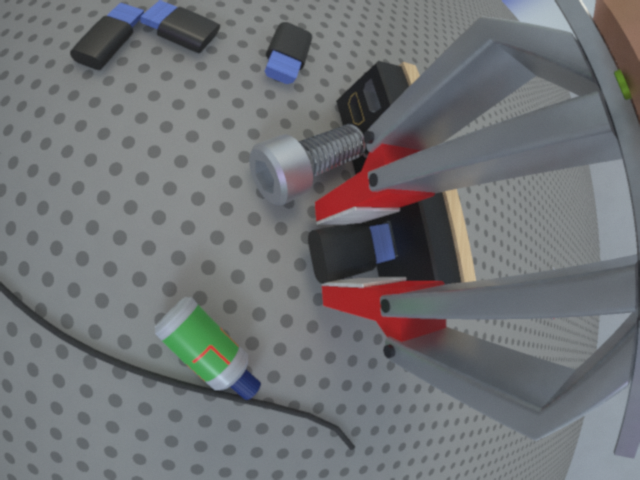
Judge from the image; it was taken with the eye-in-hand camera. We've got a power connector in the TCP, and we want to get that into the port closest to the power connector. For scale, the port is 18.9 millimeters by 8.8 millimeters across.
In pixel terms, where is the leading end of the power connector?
(386, 241)
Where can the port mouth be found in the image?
(388, 239)
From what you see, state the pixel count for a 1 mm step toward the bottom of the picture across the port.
1.9
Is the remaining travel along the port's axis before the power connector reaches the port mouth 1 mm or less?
yes
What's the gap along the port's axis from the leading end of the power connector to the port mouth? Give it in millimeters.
0.5 mm
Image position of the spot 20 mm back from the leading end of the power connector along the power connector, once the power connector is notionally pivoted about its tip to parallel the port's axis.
(357, 248)
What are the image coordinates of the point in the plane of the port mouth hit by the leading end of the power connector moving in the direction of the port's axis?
(387, 241)
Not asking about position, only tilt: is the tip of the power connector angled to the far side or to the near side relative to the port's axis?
far side
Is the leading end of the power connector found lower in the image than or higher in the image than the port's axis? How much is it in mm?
0.9 mm lower
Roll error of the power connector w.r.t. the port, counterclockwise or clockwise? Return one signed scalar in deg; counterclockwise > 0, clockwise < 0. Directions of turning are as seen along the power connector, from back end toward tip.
-1
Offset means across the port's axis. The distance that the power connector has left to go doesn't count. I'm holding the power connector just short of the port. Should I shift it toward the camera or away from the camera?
I should shift it toward the camera.
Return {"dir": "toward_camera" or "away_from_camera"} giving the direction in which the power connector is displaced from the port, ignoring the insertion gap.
{"dir": "away_from_camera"}
